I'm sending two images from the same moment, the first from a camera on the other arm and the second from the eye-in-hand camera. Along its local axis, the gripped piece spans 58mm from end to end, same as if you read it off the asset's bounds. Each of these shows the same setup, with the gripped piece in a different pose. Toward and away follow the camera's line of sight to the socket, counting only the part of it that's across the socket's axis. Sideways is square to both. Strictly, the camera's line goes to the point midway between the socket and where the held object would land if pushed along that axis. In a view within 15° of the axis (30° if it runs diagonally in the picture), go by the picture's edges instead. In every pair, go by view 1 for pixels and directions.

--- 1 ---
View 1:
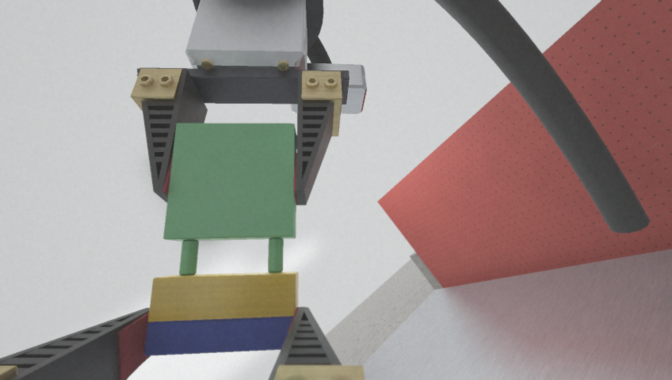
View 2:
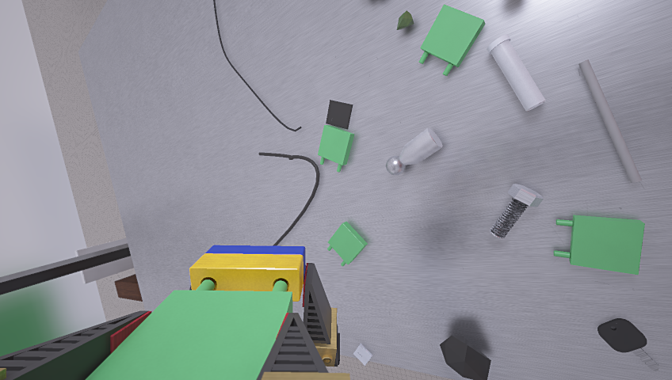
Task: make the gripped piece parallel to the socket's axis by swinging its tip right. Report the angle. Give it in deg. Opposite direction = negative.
0
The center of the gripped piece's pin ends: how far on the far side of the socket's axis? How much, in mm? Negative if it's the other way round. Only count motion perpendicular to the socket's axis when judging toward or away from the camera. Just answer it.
0.0
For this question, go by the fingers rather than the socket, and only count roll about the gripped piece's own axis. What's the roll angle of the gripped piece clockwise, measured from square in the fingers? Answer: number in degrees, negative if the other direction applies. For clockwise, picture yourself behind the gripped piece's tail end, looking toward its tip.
0
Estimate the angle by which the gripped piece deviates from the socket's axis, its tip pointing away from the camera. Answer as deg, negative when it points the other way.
0
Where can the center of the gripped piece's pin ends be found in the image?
(231, 273)
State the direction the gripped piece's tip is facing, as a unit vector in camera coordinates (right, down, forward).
[0.03, 0.97, -0.23]

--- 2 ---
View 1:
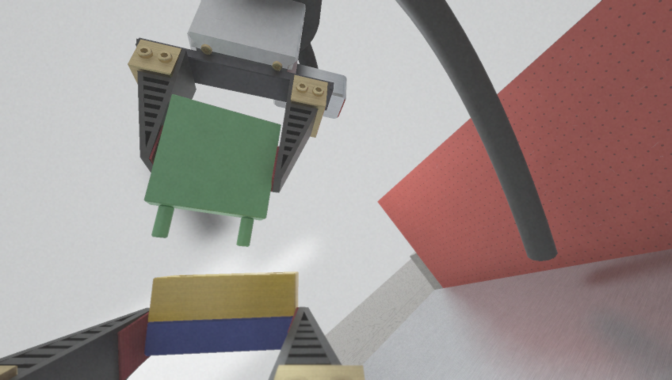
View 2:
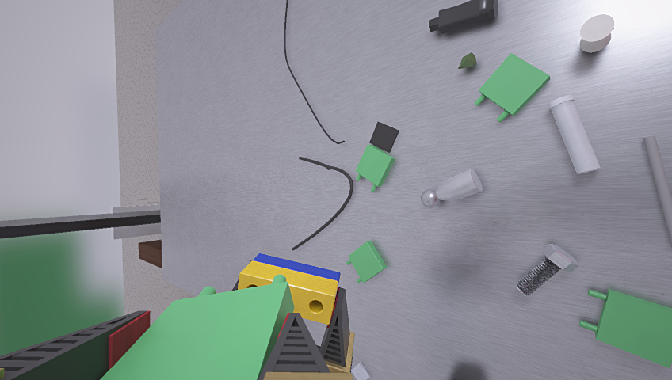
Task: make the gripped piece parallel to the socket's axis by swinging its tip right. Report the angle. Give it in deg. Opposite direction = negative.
7
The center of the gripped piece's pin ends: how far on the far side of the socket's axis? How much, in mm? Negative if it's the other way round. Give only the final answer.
15.3
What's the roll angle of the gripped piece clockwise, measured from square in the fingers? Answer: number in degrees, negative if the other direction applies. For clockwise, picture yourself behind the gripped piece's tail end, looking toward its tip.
-11
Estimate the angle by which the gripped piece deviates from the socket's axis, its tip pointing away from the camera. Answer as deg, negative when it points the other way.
3
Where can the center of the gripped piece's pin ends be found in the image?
(203, 242)
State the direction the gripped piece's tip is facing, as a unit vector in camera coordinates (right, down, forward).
[-0.10, 0.97, -0.23]
